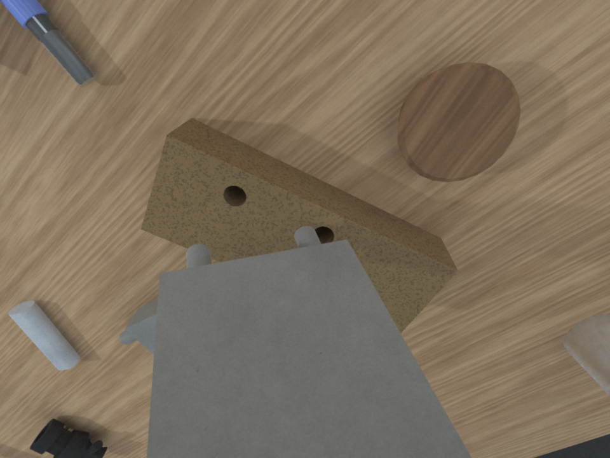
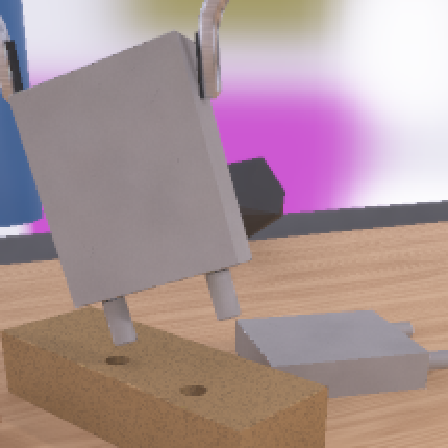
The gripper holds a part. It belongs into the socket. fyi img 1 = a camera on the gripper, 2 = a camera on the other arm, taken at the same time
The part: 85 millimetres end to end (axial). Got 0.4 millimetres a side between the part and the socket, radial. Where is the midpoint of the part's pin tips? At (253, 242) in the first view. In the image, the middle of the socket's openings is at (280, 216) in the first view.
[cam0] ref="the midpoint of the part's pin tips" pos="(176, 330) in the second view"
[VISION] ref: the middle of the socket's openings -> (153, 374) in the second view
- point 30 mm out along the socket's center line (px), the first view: (268, 260)
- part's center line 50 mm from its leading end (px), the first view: (283, 365)
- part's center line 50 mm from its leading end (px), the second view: (133, 181)
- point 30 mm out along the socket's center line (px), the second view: (150, 290)
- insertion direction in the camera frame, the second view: [-0.02, 0.91, 0.42]
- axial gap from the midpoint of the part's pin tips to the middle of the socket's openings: 16 mm
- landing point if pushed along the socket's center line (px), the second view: (177, 375)
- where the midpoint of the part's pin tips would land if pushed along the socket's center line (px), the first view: (260, 220)
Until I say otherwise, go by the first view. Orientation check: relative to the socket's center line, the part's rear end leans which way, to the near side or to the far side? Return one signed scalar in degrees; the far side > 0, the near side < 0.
+2
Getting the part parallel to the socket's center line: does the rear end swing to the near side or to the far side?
near side
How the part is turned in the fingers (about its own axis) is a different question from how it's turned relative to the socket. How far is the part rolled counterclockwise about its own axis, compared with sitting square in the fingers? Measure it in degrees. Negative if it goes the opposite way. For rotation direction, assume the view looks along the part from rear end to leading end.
-1
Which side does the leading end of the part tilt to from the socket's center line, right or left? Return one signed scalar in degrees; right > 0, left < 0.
-21
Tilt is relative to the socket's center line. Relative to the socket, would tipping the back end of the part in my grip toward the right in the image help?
No
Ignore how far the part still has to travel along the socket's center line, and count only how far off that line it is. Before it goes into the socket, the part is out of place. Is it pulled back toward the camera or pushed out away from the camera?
Pushed out
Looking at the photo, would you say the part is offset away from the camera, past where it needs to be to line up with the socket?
Yes
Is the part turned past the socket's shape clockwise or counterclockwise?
counterclockwise
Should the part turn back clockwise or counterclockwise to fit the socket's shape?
clockwise
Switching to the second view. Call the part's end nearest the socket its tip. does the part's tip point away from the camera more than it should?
no
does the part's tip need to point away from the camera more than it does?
yes
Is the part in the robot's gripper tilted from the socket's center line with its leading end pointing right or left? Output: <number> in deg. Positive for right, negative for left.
+14
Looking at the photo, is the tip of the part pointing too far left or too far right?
It's pointing too far right.
